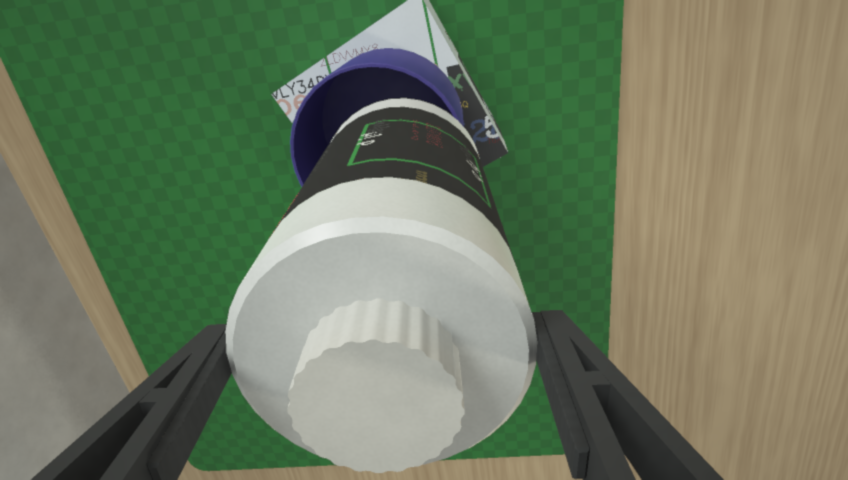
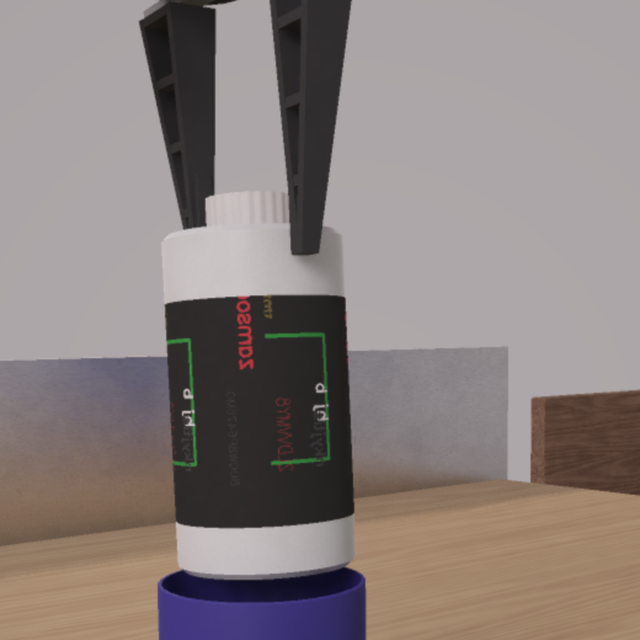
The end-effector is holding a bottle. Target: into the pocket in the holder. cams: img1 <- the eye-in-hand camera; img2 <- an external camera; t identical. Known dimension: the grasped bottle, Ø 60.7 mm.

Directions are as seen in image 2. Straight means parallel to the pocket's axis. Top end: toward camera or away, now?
away
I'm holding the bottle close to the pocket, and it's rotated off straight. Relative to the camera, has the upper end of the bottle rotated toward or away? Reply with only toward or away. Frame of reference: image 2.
away
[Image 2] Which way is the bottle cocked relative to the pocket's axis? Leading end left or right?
right
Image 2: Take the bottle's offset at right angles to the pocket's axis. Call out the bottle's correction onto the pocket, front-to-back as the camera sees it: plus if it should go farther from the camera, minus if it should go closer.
-12.5 mm
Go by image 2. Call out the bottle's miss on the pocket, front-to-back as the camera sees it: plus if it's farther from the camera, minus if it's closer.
+12.5 mm
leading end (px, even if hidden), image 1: (403, 176)
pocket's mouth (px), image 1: (377, 155)
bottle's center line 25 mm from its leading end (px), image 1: (400, 199)
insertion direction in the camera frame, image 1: [0.05, -0.44, 0.89]
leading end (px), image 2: (267, 564)
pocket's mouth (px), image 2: (262, 579)
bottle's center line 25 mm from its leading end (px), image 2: (264, 492)
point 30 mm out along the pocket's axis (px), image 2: (260, 490)
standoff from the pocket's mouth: 2.4 mm
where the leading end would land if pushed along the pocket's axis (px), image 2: (268, 571)
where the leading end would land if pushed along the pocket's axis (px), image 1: (403, 174)
